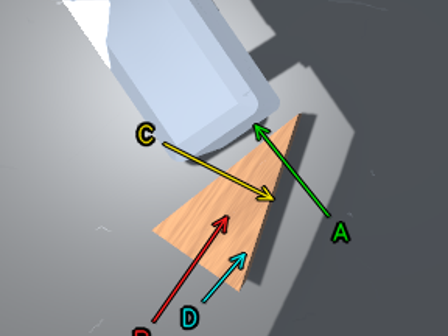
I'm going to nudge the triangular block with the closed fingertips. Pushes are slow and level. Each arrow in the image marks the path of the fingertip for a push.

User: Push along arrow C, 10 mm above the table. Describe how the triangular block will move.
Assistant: It slides, and turns clockwise by about 30° (seen from above).
